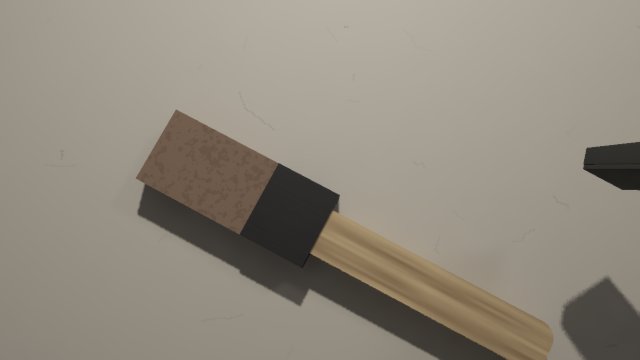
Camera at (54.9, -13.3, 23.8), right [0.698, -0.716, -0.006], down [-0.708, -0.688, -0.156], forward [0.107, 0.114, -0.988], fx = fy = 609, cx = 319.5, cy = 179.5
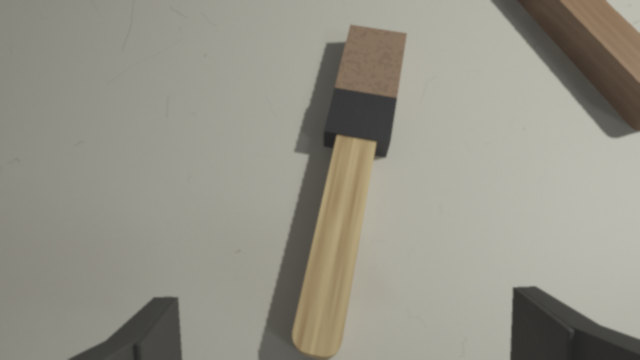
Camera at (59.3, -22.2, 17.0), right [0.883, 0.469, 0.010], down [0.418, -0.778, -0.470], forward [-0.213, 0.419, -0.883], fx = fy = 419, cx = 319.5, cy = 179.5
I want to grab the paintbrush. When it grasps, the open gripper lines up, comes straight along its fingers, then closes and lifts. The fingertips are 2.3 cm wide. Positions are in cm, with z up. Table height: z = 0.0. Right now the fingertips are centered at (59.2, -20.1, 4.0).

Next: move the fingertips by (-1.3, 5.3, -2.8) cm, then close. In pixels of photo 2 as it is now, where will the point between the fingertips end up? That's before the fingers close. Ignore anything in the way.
(371, 206)

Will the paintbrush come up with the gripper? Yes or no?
Yes

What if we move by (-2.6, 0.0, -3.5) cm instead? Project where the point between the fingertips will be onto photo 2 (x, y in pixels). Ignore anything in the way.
(279, 309)

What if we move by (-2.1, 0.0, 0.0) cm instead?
(286, 295)

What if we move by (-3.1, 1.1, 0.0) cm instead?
(275, 250)

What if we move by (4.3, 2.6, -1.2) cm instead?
(497, 326)

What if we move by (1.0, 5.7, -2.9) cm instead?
(425, 223)

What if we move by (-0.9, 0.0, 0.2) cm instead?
(320, 313)
